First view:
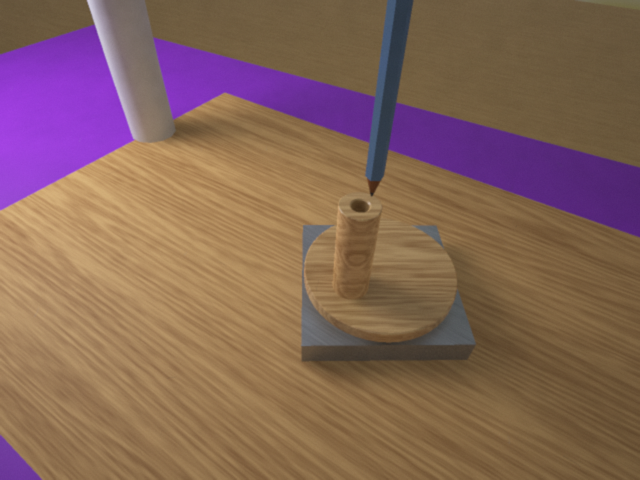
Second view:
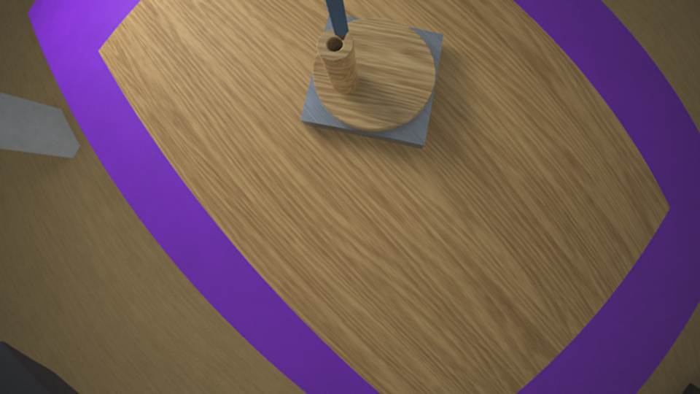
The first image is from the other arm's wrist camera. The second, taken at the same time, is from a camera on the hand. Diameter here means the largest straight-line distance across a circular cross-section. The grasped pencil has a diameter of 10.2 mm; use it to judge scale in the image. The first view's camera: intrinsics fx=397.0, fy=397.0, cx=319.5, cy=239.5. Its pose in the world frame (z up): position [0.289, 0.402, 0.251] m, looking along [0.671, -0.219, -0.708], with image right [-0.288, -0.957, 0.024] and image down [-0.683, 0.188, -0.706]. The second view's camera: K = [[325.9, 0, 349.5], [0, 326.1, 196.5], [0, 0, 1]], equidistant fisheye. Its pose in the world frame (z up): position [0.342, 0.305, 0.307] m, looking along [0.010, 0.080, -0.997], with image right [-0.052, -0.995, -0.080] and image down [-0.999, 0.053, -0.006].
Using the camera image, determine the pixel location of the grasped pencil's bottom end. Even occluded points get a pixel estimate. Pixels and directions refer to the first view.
[371, 196]
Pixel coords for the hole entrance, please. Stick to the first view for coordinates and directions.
[360, 205]
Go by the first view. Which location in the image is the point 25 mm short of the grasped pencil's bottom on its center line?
[377, 158]
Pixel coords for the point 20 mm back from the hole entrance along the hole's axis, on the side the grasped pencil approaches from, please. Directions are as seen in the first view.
[363, 176]
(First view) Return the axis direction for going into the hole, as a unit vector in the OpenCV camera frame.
[-0.02, 0.71, 0.71]
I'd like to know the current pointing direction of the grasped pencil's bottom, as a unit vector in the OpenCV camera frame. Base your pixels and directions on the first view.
[-0.02, 0.71, 0.71]
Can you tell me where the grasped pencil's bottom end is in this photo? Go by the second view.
[343, 39]
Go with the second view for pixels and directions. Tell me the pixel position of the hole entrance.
[334, 44]
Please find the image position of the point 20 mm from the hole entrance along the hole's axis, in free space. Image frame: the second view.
[331, 30]
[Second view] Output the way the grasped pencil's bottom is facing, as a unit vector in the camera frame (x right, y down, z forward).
[0.08, 0.01, 1.00]
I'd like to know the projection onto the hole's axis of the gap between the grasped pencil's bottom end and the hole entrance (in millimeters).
5.8
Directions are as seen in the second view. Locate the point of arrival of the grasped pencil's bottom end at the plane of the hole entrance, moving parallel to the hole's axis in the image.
[343, 43]
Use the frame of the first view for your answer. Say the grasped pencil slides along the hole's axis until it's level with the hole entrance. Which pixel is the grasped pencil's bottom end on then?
[370, 204]
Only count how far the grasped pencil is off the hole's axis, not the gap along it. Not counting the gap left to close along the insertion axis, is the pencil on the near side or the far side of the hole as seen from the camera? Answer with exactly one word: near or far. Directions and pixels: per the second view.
near
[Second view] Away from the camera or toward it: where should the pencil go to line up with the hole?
Away from it
